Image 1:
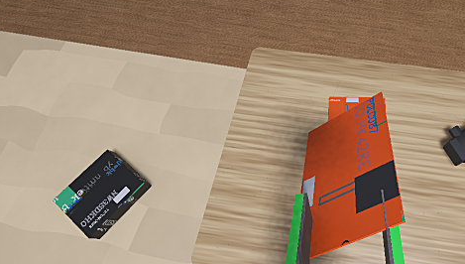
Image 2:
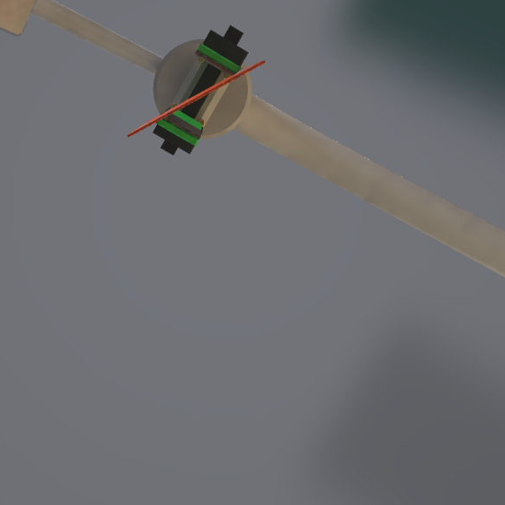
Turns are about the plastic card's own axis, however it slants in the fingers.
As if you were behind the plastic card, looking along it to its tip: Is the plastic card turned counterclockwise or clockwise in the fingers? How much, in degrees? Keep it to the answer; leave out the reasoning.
Counterclockwise, 31 degrees
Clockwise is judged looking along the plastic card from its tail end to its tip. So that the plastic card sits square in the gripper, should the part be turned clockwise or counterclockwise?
Clockwise
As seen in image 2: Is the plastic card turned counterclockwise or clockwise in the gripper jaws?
Clockwise
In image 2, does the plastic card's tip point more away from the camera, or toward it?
Toward
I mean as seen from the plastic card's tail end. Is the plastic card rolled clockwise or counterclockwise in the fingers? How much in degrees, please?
Counterclockwise, 31 degrees
